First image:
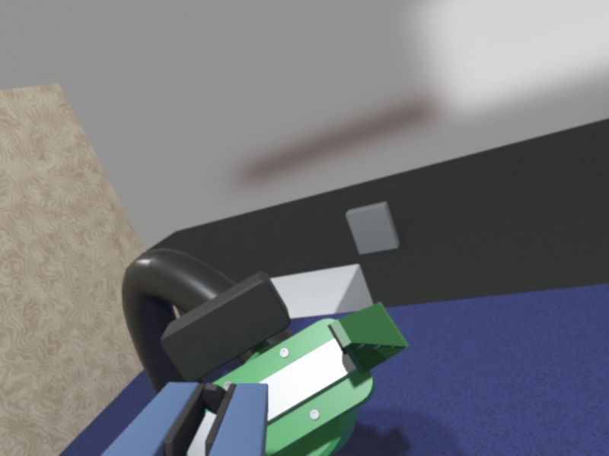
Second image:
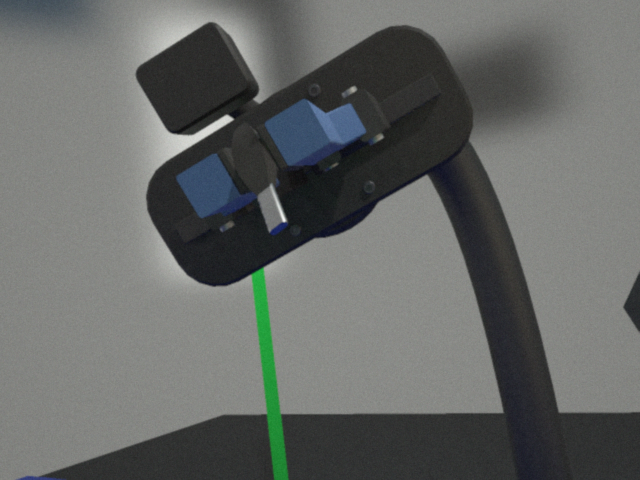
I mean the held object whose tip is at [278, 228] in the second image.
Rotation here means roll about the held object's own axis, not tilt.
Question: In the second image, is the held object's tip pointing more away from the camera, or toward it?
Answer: toward
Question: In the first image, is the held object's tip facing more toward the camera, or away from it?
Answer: away
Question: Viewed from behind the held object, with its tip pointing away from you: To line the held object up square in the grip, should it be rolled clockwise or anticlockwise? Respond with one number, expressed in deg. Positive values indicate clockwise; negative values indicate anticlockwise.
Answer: -10
